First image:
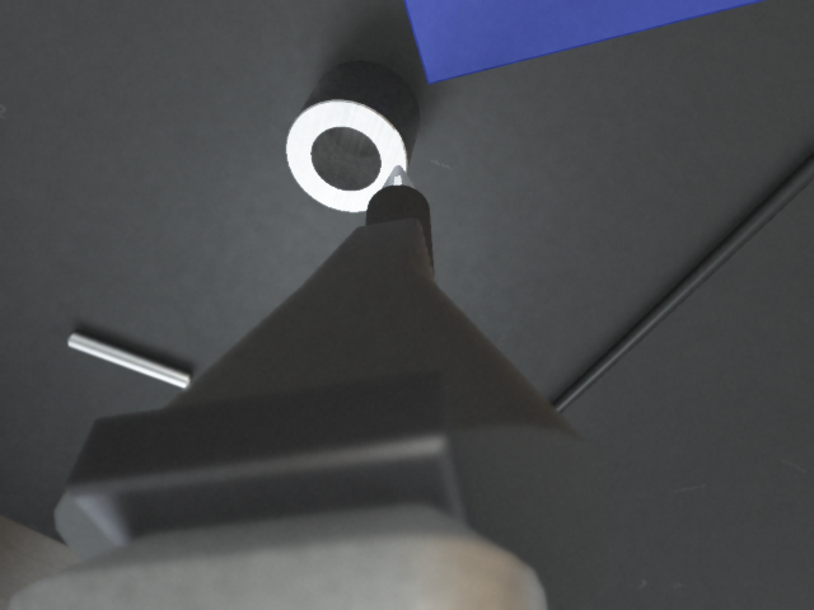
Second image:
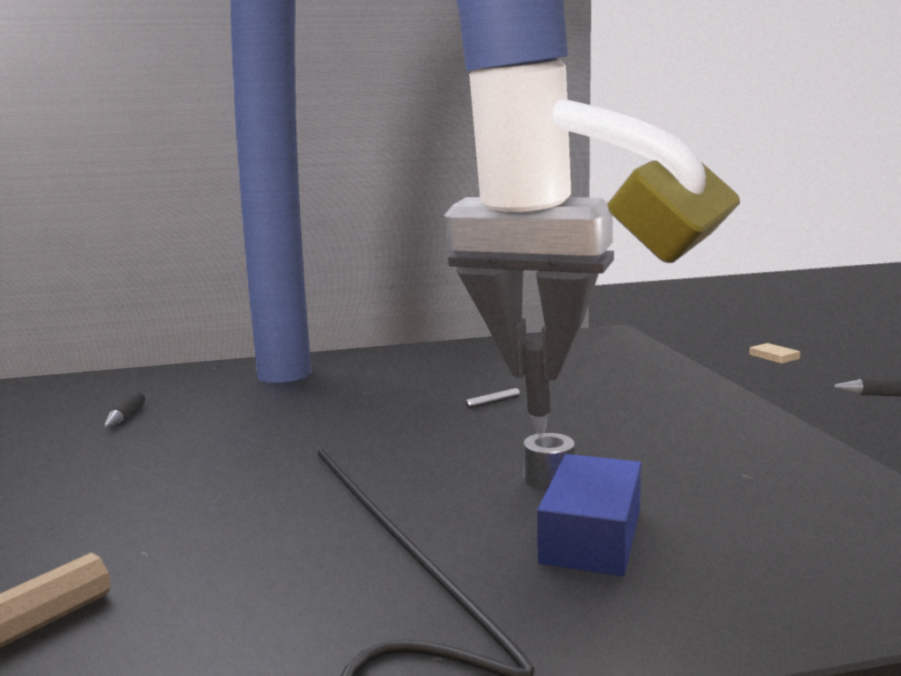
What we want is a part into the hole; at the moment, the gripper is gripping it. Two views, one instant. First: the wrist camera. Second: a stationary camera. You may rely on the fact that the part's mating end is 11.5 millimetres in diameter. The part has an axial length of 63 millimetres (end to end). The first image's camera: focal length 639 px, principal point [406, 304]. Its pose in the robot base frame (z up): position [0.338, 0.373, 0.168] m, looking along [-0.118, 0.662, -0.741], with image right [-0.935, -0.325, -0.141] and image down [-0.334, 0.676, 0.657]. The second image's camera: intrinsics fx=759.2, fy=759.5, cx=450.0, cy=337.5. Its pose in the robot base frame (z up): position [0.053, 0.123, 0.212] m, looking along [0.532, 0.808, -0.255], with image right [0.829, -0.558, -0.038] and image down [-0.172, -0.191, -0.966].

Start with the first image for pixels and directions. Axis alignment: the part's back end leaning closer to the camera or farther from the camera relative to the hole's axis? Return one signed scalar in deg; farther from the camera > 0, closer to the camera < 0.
-5
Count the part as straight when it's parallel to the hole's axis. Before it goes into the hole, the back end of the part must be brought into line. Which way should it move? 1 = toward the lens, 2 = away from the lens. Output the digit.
2
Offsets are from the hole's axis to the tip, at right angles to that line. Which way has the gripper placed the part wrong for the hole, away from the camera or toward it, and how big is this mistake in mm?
Toward the camera, 8 mm.
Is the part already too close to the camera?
Yes
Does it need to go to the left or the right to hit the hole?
left
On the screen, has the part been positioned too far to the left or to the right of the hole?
It has been positioned too far to the right.
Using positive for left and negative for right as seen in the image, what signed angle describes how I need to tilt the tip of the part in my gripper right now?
-7°
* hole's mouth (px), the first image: [345, 160]
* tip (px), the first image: [398, 169]
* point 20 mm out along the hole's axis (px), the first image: [327, 202]
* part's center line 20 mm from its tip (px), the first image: [398, 213]
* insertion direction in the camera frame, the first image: [0.14, -0.66, 0.74]
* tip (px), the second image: [541, 439]
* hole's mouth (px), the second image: [549, 442]
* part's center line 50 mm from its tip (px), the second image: [536, 364]
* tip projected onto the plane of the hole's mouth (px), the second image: [541, 451]
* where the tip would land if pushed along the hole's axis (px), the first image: [402, 153]
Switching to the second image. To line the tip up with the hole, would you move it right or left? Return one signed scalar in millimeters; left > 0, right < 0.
-5
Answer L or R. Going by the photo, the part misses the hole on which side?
L
